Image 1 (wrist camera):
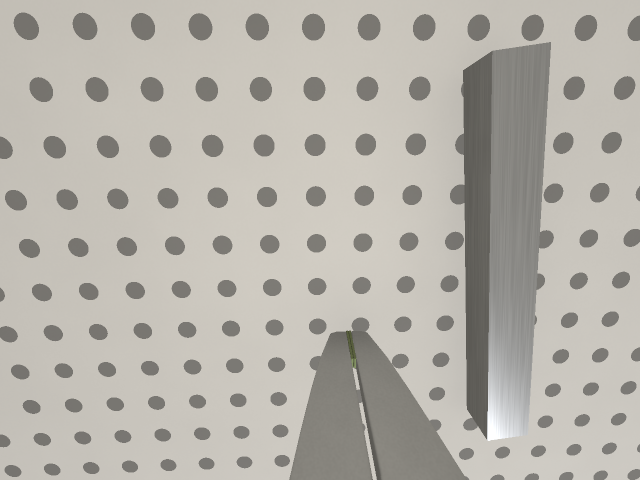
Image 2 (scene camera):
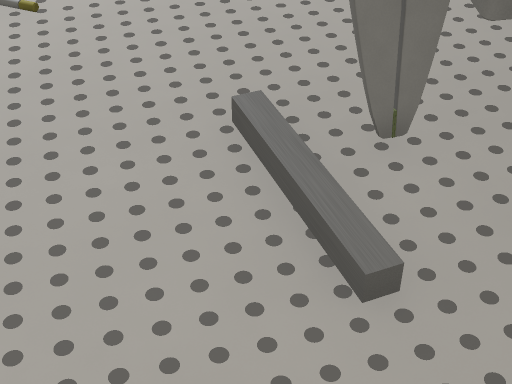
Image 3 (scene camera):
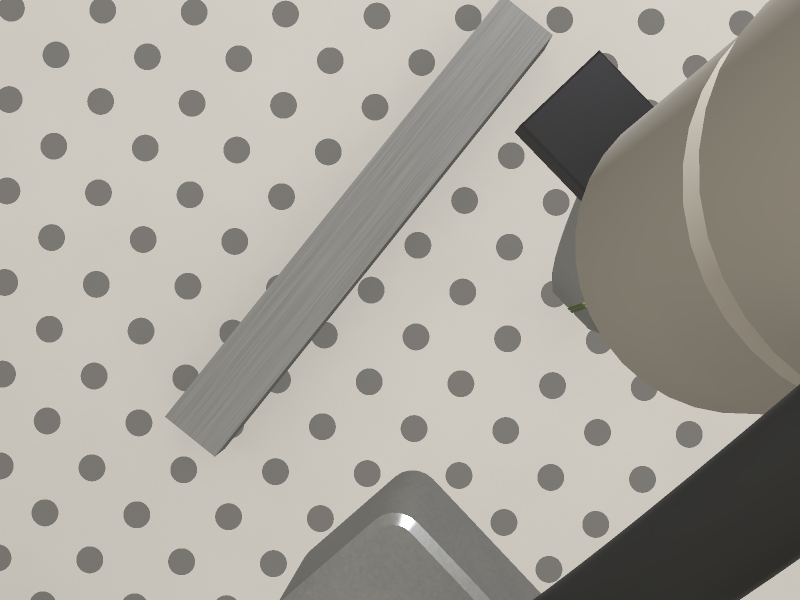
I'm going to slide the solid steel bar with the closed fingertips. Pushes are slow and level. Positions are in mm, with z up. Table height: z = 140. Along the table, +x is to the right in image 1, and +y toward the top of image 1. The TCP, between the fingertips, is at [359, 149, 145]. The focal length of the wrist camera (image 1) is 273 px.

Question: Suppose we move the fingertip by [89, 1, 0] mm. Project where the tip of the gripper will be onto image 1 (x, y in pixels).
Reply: [542, 330]

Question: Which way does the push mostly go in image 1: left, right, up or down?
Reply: right

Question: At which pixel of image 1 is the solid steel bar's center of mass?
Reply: [498, 270]

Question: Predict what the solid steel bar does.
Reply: It slides, and turns counterclockwise by about 30° (seen from above).
